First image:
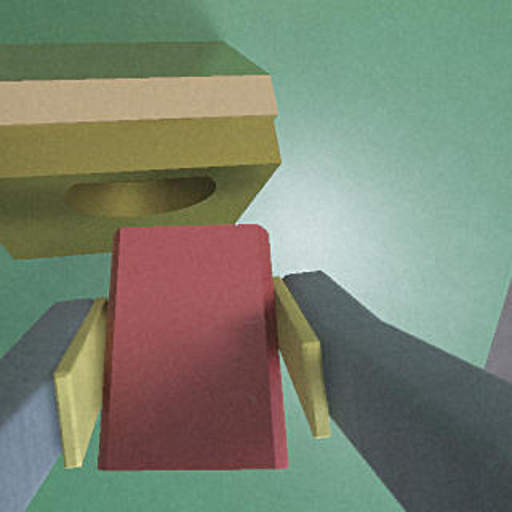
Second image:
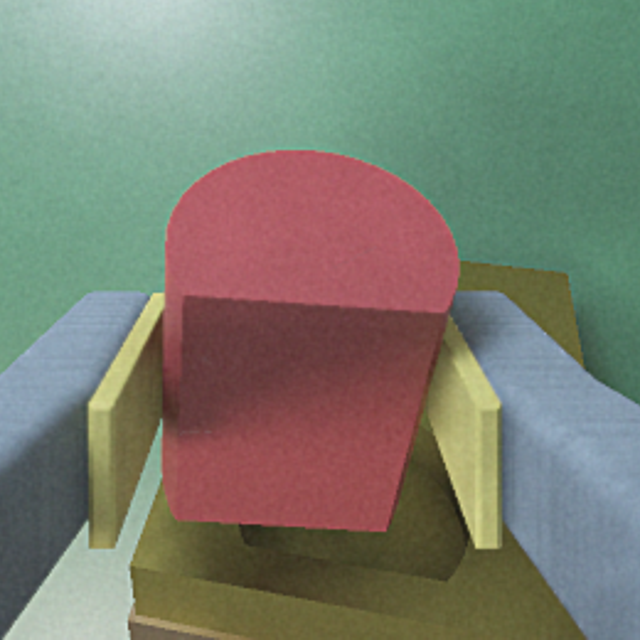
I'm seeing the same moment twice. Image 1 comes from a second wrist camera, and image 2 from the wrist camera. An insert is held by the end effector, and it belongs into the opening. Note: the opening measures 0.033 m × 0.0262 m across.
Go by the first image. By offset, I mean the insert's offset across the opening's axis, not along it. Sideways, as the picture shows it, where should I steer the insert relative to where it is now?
Further left
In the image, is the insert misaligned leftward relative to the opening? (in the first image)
No
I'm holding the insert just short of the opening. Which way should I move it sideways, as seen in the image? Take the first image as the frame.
Left.
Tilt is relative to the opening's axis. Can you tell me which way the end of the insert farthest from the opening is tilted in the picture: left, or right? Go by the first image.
Left
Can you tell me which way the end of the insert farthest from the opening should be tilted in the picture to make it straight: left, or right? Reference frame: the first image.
Right
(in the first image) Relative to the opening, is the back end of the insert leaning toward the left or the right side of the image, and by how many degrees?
Toward the left side, 6 degrees
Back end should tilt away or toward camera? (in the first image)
away
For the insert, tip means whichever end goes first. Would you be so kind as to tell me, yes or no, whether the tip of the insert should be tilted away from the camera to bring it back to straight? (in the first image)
No
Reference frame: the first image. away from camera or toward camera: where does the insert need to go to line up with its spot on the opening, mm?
away from camera, 3.9 mm
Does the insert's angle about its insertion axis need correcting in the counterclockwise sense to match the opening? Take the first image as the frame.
No.
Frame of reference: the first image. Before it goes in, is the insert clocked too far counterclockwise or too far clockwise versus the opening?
counterclockwise
